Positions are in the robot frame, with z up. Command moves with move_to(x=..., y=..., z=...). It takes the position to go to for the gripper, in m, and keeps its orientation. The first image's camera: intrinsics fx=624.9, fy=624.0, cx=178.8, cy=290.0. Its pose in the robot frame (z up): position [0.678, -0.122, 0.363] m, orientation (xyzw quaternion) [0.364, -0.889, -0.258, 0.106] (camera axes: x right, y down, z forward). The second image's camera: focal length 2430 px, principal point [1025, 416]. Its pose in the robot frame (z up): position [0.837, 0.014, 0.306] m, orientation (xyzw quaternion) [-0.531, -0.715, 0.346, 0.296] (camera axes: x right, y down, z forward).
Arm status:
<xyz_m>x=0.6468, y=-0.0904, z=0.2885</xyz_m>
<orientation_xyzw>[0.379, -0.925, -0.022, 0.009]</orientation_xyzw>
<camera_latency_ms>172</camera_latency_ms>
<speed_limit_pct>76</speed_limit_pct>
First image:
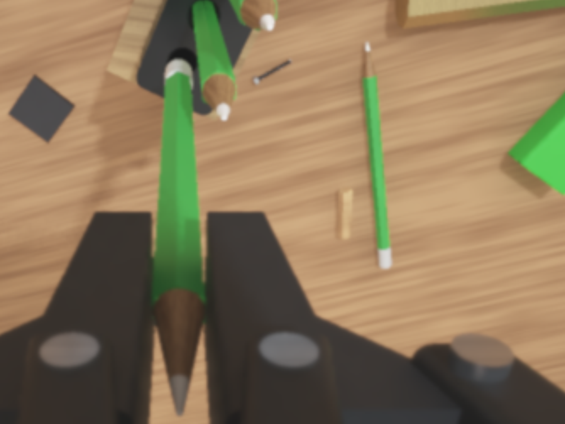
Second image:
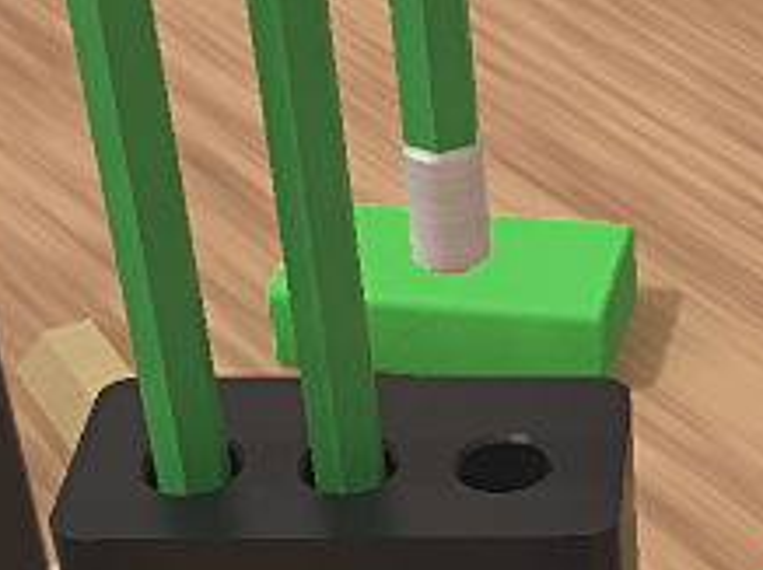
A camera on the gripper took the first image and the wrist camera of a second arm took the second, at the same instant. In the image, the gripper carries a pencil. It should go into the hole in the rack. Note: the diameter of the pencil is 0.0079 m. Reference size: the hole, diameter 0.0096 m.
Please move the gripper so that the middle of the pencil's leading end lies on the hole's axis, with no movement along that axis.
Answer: move_to(x=0.6432, y=-0.0886, z=0.2885)
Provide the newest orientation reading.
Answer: [0.379, -0.925, -0.022, 0.009]
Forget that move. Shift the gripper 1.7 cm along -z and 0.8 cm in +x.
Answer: move_to(x=0.6548, y=-0.0904, z=0.2715)
